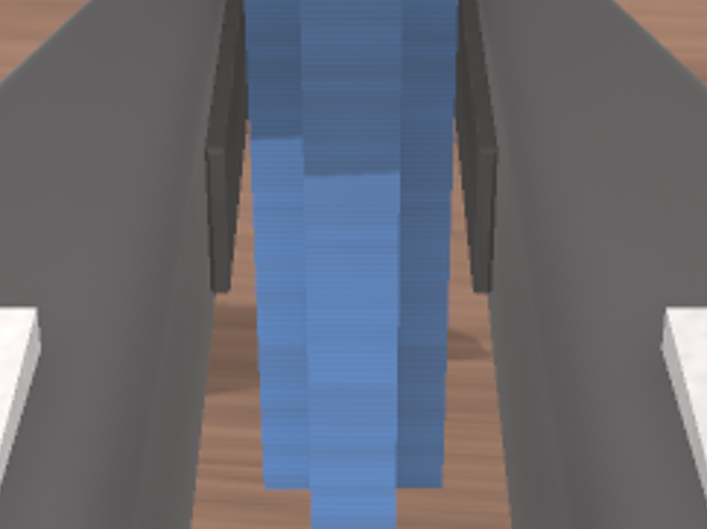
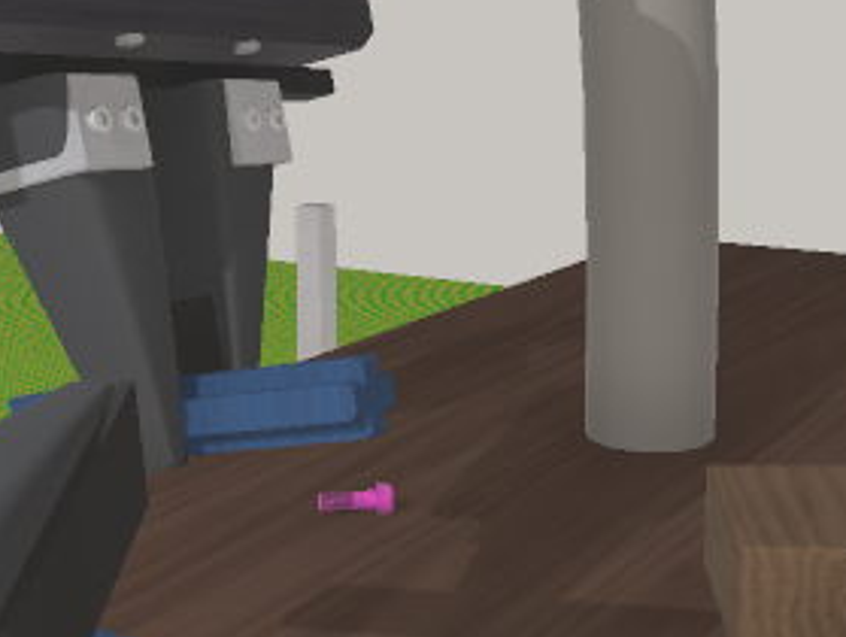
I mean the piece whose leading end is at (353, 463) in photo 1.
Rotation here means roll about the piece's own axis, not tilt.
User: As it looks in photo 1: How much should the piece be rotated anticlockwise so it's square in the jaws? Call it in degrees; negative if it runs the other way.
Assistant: 0.0
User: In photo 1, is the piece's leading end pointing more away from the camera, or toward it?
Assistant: Away
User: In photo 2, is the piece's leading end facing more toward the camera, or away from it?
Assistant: Toward
